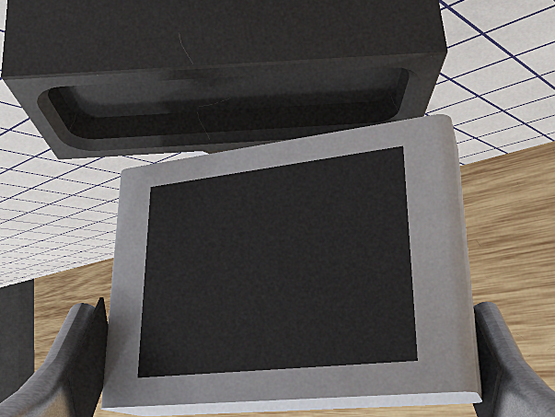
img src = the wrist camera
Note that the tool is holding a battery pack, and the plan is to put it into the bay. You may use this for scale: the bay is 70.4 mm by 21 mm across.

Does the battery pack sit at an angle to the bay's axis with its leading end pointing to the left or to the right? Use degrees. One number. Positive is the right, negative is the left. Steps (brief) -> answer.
Leading end at [284, 162]
30 mm back along its center line: [284, 310]
If it were straight, that would be at [295, 309]
The difference has a component of 10.7 px to the left
At about 5.48 px/mm, that's 10.7 / 5.48 = 2.0 mm
Its tail end leans asin(2.0 / 30) = 4° that way, so its leading end points to the right
Final answer: 4
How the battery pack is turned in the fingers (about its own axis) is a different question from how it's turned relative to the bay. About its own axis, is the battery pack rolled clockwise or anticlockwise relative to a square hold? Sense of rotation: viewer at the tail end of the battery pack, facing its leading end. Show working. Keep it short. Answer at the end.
Across its leading end, its midline runs from [138, 186] to [454, 134]
Square in the fingers, that would run from [116, 162] to [451, 162]
So it's rolled about 20° anticlockwise
Final answer: anticlockwise
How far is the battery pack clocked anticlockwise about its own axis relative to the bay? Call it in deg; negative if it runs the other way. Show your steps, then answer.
Across its leading end, its midline runs from [138, 186] to [454, 134]
Matched to the bay, that would run from [116, 162] to [451, 162]
So it's rolled about 20° anticlockwise
Final answer: 20
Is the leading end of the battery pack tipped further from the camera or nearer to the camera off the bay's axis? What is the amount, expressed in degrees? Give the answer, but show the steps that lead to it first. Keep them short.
Leading end at [284, 162]
30 mm back along its center line: [284, 310]
If it were straight, that would be at [295, 309]
The difference has a component of 0.4 px further from the camera
At about 1.39 px/mm, that's 0.4 / 1.39 = 0.3 mm
Its tail end leans asin(0.3 / 30) = 1° that way, so its leading end points nearer to the camera
Final answer: nearer, 1°
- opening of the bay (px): [232, 112]
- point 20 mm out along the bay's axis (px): [237, 202]
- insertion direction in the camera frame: [-0.07, -0.94, 0.33]
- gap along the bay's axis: 12.1 mm
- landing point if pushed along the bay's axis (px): [280, 109]
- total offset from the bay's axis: 9.6 mm
